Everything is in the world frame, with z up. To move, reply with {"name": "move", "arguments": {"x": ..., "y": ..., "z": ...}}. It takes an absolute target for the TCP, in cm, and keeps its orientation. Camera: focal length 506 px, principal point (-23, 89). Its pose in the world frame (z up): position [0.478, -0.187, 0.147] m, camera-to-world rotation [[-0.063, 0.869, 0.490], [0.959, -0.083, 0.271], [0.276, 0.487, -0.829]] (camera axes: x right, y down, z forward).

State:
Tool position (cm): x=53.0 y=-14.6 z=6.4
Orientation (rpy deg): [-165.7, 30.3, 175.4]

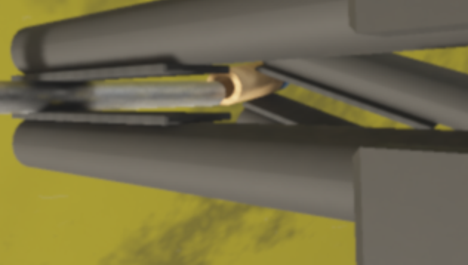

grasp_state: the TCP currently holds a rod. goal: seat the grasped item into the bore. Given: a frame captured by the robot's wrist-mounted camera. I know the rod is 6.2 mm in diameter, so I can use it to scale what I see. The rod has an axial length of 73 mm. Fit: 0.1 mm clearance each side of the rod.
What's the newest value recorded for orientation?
[-165.7, 30.3, 175.4]
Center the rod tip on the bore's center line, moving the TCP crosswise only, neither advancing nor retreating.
{"name": "move", "arguments": {"x": 52.9, "y": -14.6, "z": 6.4}}
